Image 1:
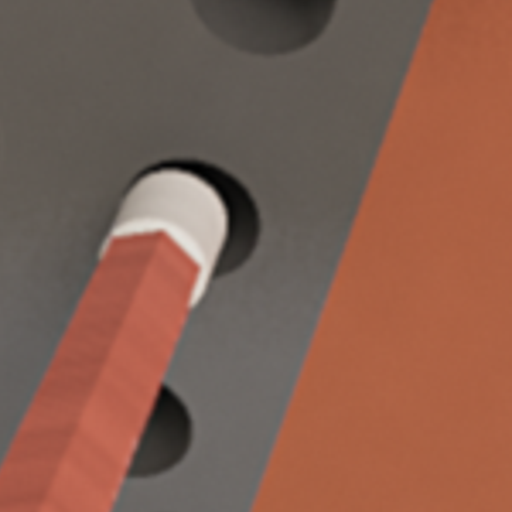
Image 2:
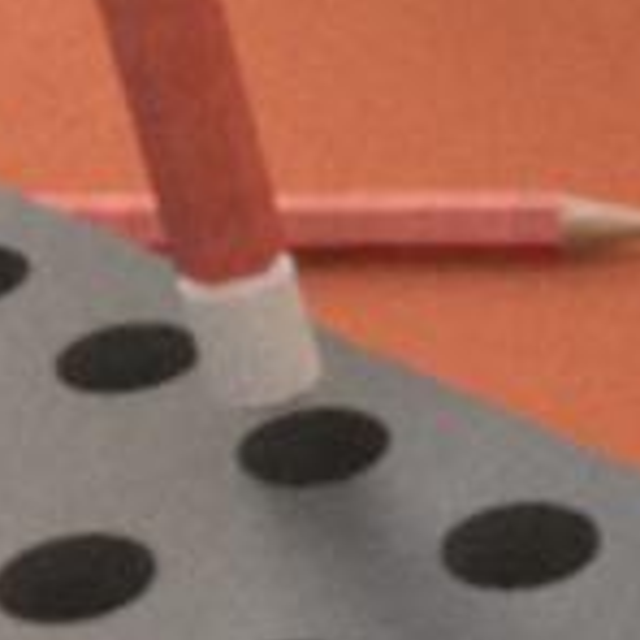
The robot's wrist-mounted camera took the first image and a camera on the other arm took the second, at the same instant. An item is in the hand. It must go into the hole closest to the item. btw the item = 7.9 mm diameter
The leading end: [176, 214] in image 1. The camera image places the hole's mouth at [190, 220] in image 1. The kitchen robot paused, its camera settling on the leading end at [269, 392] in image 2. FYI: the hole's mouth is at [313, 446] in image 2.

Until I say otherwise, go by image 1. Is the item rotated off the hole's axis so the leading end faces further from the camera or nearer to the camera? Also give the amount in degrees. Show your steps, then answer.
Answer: Leading end at [176, 214]
30 mm back along its center line: [95, 400]
If it were straight, that would be at [105, 443]
The difference has a component of 36.4 px nearer to the camera
At about 11.88 px/mm, that's 36.4 / 11.88 = 3.1 mm
Its back end leans asin(3.1 / 30) = 6° that way, so its leading end points further from the camera
Answer: further, 6°
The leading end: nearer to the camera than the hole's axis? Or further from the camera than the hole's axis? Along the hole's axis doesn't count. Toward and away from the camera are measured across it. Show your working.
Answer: Image 1: leading end at [176, 214], hole at [190, 220]
Image 2: leading end at [269, 392], hole at [313, 446]
Let g be the gap along the axis, d the offset away from image 1's camera, and s the offset to the right in image 1
s ≈ -1.1 mm
In image 1 it looks -0.1 mm out along the axis: 0.53 g + 0.85 d = -0.1
In image 2 it looks 4.2 mm out along the axis: 0.86 g - 0.41 d + 0.31 s = 4.2
Solving: g = 4.0 mm, d = -2.6 mm
Answer: nearer
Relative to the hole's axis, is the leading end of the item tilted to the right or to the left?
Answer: right
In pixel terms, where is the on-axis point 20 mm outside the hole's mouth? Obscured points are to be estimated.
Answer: [148, 361]
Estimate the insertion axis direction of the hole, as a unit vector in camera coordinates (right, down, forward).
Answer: [0.04, -0.61, 0.79]
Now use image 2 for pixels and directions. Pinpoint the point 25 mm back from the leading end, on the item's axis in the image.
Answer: [179, 71]
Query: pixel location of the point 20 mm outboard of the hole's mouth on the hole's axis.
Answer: [275, 198]
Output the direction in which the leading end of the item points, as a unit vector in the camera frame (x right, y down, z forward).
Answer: [0.13, 0.85, 0.52]
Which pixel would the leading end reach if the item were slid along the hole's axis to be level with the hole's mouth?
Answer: [277, 441]
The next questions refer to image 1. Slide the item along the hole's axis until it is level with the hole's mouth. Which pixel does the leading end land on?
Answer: [184, 188]
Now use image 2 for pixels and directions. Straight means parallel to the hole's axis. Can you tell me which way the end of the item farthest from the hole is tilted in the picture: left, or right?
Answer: Left
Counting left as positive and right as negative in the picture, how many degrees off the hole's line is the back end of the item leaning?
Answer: 6°
